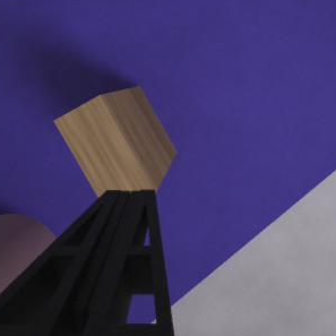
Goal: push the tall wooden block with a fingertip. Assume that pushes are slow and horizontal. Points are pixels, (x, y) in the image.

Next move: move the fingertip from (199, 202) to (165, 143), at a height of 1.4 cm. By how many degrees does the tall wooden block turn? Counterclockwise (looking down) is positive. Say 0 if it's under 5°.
8
